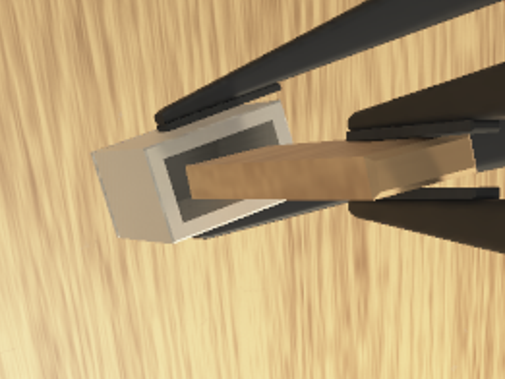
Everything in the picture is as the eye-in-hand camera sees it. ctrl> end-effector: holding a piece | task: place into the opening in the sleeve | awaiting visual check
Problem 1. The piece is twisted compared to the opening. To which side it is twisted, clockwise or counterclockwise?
Clockwise
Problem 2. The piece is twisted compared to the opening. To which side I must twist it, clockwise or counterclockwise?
Counterclockwise
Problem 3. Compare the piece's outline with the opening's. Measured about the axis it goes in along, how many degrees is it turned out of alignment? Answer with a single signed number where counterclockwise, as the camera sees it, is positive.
-5.8 degrees
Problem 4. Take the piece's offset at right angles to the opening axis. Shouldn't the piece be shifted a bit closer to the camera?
No
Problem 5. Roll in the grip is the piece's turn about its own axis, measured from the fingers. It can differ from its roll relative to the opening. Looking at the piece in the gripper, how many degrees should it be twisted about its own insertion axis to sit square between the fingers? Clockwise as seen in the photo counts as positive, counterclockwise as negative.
12.3°
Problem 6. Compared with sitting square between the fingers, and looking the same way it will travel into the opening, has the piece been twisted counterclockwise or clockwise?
counterclockwise
